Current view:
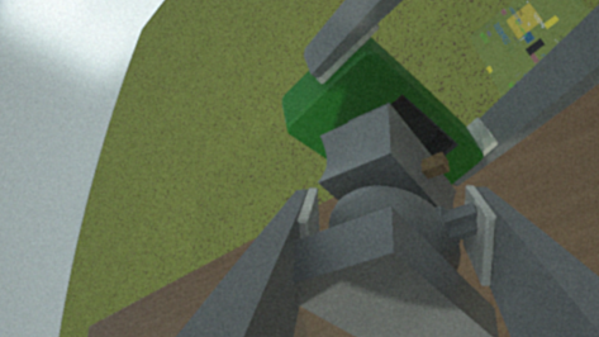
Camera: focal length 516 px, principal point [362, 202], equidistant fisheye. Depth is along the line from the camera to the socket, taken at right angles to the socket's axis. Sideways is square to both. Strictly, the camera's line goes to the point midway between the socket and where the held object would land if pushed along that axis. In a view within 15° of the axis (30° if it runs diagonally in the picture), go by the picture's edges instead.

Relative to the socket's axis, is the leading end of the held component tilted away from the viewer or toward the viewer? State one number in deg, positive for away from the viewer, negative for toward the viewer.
-5

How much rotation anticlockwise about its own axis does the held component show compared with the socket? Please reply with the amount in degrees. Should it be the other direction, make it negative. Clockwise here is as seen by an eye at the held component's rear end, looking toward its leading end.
-9

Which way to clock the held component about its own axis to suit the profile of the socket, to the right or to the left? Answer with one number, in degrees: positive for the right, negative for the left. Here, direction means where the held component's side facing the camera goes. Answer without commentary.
-9

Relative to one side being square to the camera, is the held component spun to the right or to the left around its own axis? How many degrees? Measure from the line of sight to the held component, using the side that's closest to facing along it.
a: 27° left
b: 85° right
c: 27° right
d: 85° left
a

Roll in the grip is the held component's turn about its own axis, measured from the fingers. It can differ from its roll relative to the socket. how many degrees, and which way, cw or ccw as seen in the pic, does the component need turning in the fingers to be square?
31° cw

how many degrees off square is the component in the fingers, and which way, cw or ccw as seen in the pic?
31° ccw

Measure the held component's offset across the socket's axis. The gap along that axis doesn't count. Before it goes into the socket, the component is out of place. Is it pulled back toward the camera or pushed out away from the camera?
Pulled back

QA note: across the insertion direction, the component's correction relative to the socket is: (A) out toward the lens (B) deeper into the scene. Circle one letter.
B

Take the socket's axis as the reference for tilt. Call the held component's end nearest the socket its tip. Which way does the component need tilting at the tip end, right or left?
Left

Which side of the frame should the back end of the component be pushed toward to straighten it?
Right
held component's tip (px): [391, 138]
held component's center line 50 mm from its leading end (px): [401, 306]
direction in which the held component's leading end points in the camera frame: [-0.01, -0.81, 0.58]
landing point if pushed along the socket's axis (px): [378, 109]
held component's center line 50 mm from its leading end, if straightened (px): [454, 280]
